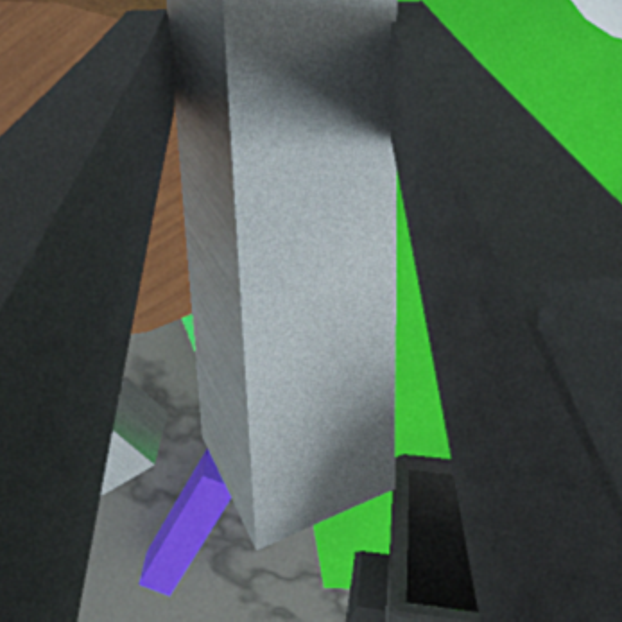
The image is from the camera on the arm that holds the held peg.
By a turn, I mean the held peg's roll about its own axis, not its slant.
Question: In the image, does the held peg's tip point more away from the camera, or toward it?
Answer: away
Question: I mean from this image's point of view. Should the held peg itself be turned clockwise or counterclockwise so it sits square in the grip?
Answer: clockwise
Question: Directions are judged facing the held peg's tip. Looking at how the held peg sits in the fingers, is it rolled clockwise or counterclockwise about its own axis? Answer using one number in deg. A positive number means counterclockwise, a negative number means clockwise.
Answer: -25
